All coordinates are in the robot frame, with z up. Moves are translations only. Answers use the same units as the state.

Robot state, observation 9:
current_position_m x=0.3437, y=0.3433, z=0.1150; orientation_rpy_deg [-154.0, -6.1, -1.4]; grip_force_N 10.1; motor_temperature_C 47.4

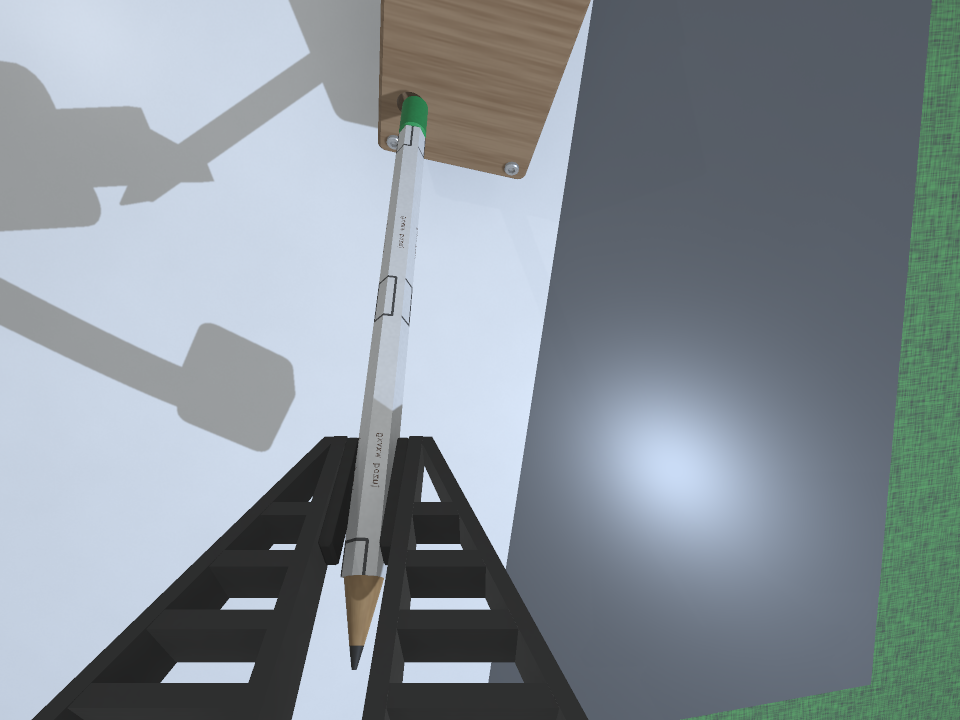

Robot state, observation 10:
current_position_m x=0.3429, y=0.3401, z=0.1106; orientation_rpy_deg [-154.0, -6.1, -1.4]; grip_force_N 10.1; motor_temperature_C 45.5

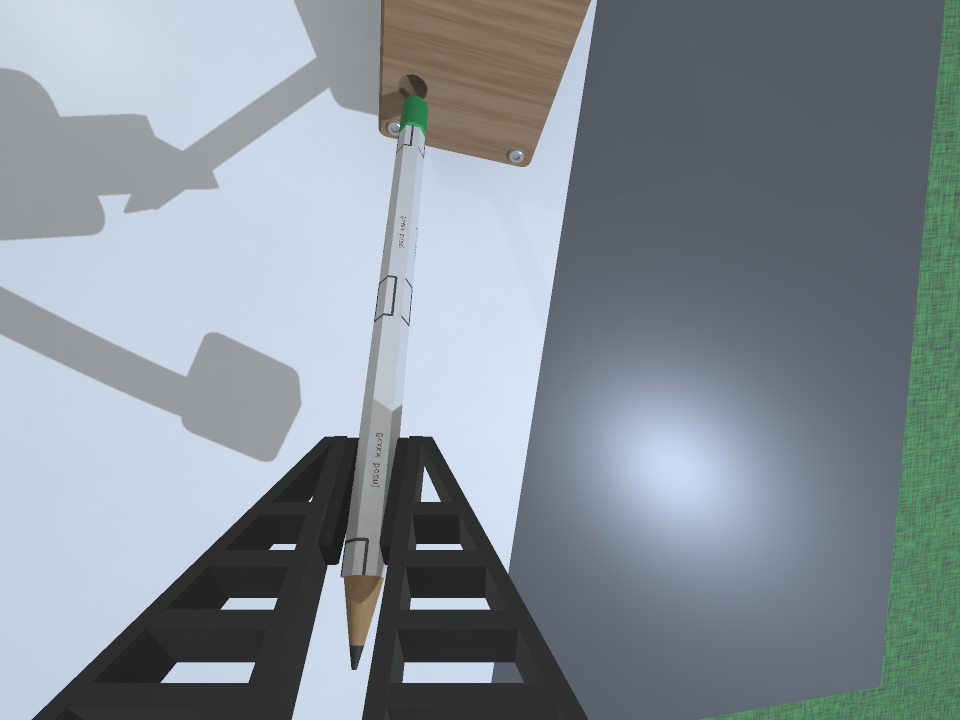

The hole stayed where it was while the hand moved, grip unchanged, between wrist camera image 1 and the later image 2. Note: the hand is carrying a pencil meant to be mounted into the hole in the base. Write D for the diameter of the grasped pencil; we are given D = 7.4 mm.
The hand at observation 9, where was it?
x=0.3437, y=0.3433, z=0.1150
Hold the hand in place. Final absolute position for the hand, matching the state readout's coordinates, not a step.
x=0.3429, y=0.3401, z=0.1106
